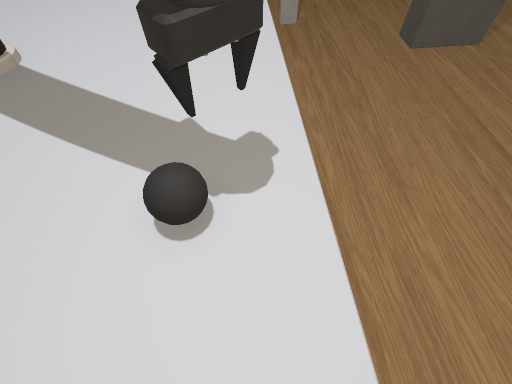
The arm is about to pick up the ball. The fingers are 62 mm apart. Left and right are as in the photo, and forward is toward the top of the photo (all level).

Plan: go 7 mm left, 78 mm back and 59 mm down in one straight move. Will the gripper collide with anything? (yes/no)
yes
